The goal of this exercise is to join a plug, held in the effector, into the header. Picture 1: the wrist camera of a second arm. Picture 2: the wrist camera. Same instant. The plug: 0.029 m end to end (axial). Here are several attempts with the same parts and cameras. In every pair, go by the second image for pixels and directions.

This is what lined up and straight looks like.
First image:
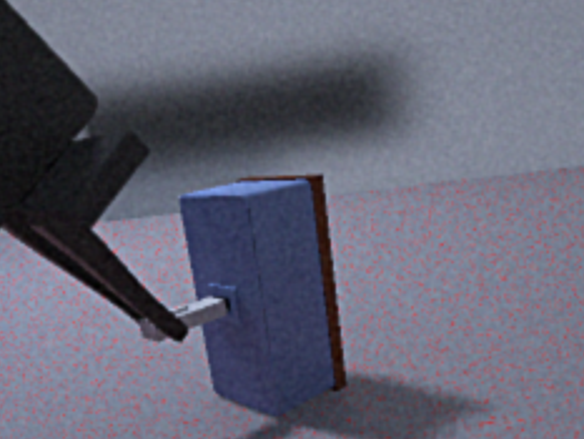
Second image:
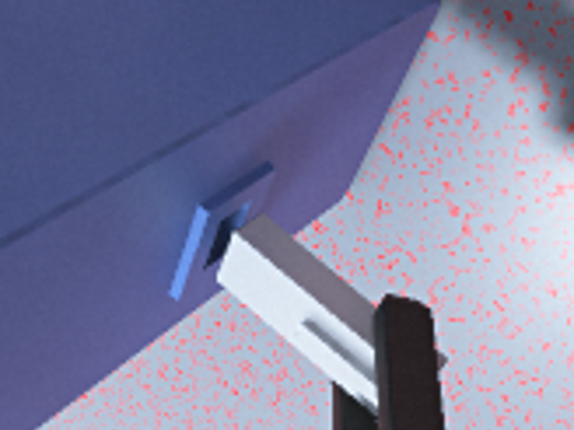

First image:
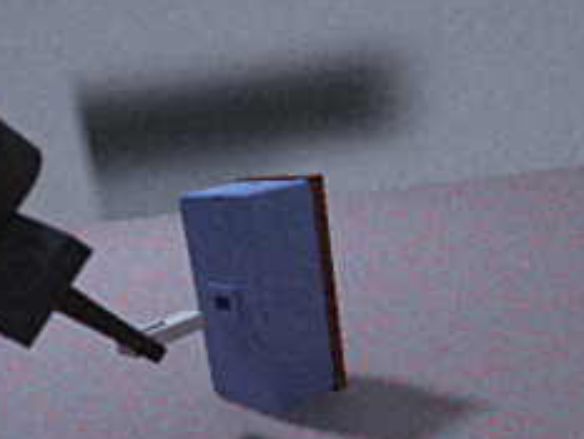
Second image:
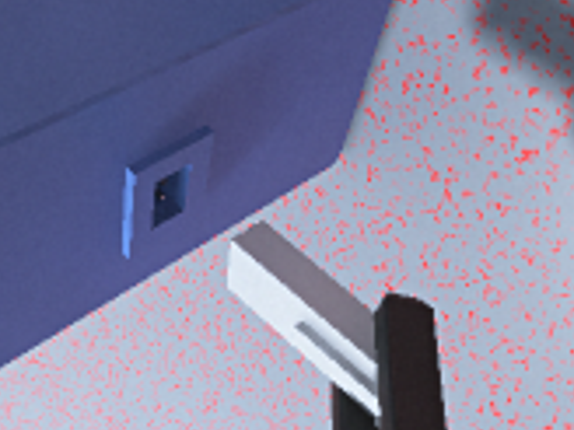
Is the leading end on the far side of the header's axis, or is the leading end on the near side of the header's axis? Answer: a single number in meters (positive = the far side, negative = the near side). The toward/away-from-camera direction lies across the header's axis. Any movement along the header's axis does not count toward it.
0.001

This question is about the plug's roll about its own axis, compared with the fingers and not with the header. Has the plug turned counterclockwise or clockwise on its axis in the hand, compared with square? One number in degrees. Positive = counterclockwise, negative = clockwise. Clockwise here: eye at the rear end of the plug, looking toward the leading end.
8

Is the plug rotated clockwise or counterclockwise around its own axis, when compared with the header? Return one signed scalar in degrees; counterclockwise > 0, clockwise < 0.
0

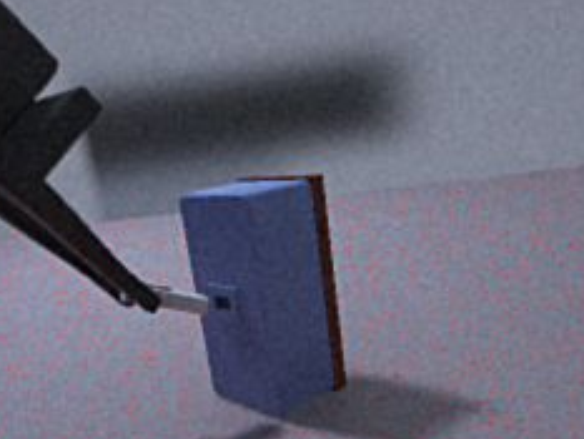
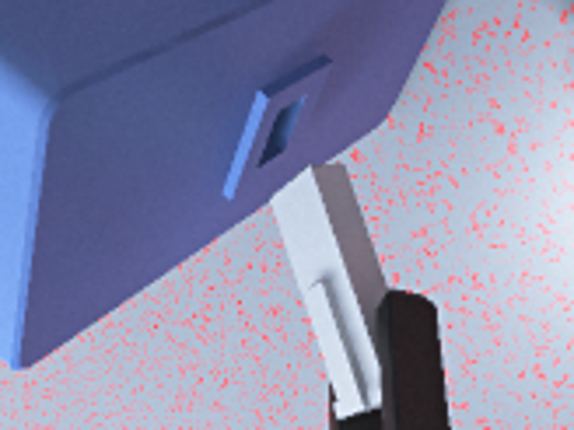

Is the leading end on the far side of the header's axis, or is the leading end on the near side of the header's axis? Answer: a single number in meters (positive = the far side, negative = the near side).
0.001

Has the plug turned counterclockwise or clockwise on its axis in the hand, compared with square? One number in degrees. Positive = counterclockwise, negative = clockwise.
-8

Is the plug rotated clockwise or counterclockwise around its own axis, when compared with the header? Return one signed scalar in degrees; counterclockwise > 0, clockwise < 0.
-4

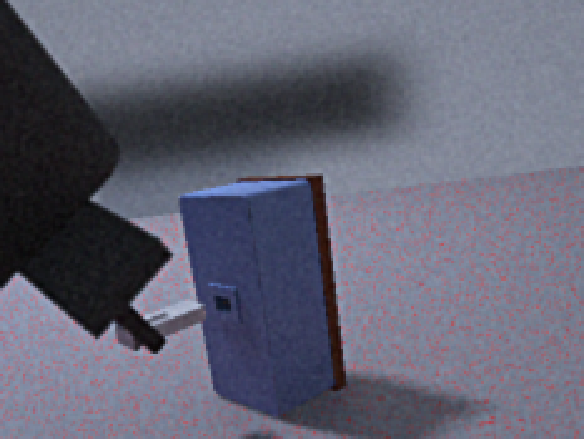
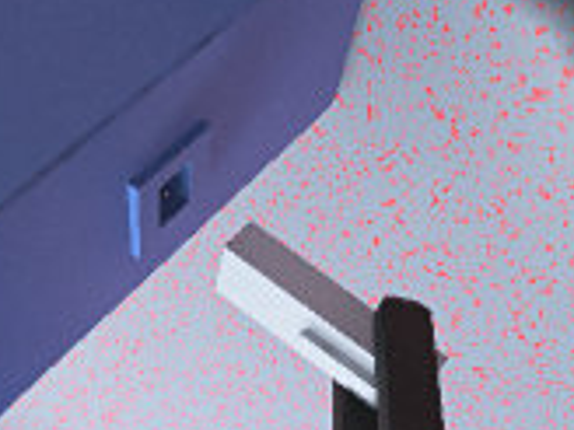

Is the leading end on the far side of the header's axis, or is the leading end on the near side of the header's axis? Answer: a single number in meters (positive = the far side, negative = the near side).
0.000

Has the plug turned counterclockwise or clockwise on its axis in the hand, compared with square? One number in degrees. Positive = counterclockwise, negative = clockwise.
8

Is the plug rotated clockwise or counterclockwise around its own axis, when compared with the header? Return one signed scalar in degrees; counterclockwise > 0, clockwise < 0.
-8

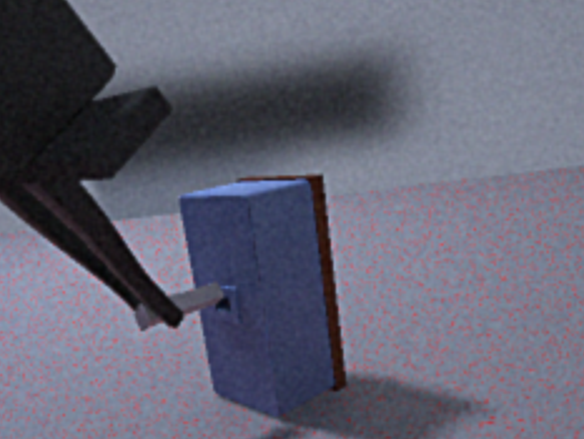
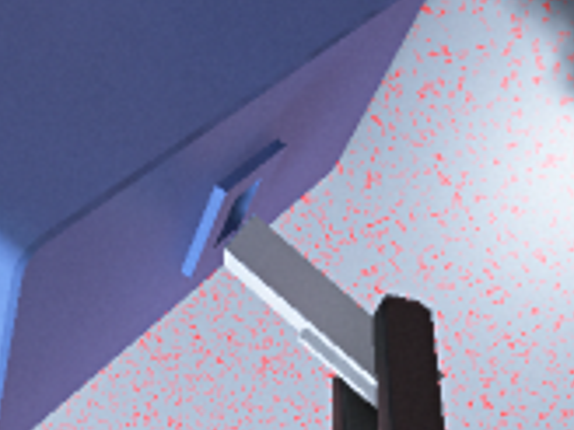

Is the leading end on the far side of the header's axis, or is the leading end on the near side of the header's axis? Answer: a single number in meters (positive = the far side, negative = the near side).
-0.005

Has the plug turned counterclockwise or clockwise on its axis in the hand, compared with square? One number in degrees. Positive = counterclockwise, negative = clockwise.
31

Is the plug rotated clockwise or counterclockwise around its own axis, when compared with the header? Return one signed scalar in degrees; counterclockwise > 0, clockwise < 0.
31

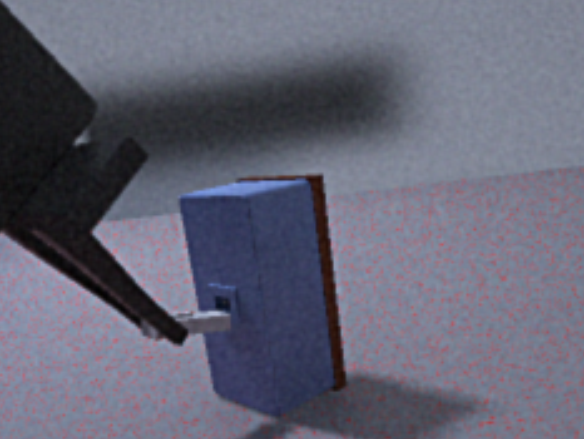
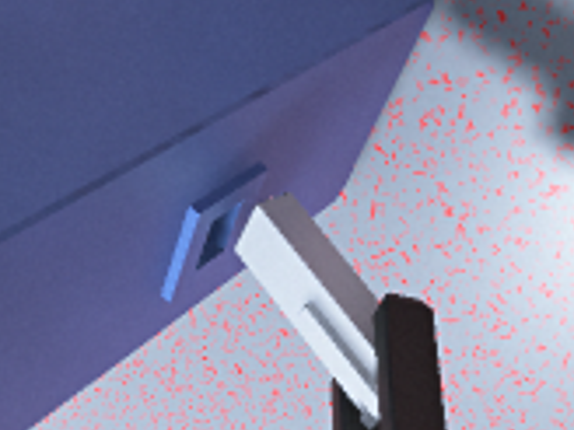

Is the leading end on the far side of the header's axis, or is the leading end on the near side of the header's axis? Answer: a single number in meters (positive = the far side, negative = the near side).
0.002

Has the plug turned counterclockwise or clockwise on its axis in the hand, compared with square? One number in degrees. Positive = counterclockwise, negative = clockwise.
0

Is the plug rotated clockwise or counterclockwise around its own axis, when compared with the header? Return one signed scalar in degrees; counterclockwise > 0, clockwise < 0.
0
